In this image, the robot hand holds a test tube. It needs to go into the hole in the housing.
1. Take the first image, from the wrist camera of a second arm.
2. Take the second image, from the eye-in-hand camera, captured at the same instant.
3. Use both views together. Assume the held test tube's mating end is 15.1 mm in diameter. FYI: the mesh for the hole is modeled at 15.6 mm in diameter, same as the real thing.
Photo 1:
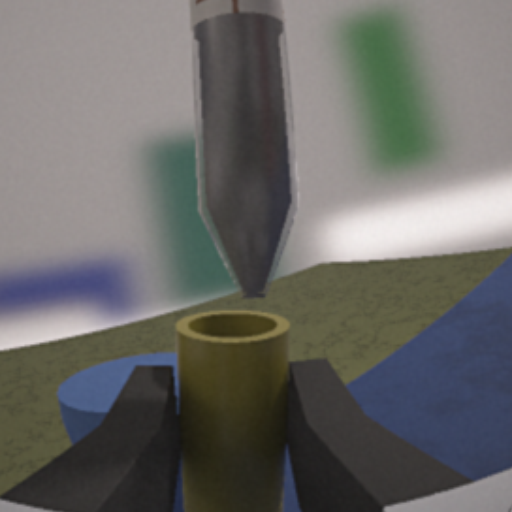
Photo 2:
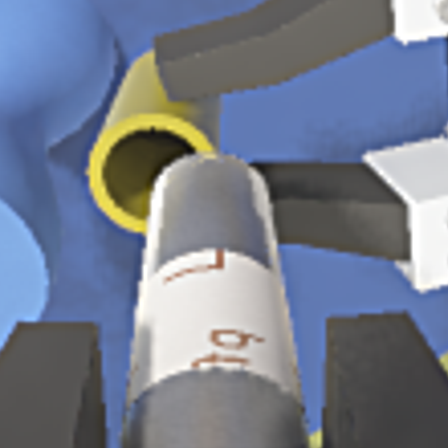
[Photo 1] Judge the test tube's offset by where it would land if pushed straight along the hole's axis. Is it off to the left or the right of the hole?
right
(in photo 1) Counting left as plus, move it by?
3.4 mm
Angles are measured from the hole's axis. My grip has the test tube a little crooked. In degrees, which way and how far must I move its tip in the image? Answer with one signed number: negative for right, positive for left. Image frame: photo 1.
2°
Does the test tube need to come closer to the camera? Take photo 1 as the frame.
No.
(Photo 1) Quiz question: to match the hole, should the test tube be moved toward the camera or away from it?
Away from it
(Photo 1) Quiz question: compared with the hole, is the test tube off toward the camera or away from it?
Toward it
